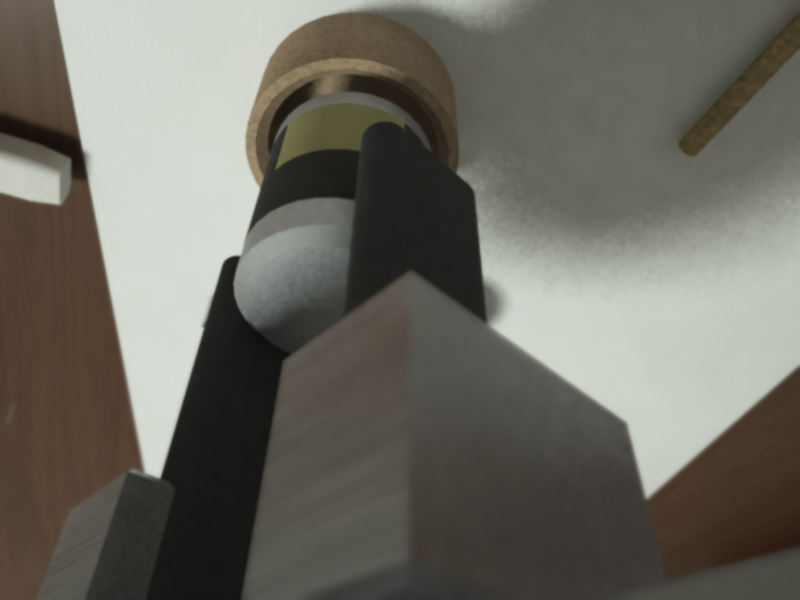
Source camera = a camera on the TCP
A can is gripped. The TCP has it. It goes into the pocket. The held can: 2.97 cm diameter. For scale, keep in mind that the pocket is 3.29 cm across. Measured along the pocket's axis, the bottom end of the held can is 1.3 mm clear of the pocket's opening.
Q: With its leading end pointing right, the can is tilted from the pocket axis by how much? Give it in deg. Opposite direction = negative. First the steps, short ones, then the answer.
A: Leading end at [354, 158]
30 mm back along its center line: [338, 269]
If it were straight, that would be at [341, 271]
The difference has a component of 2.6 px left
At about 6.4 px/mm, that's 2.6 / 6.4 = 0.4 mm
Its back end leans asin(0.4 / 30) = 1° that way, so its leading end points right
Final answer: 1
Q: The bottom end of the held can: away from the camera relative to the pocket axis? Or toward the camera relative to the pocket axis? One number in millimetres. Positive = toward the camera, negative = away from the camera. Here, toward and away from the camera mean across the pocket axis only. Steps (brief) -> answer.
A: Leading end at [354, 158], pocket at [352, 159]
Gap along the axis ≈ 1.3 mm
Pushed straight in, it lands at [354, 154]
Its miss has a component of 5.0 px toward the camera
Scale that way ≈ 4.36 px/mm
Offset = 5.0 / 4.36 = 1.1 mm
Final answer: 1.1
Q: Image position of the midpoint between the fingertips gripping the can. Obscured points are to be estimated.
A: [341, 233]
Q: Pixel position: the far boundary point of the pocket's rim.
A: [345, 223]
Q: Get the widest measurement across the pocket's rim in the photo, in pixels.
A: 173 px
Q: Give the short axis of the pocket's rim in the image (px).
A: 142 px
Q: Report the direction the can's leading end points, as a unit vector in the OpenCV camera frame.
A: [0.03, -0.73, 0.68]
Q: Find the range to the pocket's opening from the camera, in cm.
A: 12.5 cm
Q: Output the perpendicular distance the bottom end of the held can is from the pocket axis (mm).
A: 1.2 mm
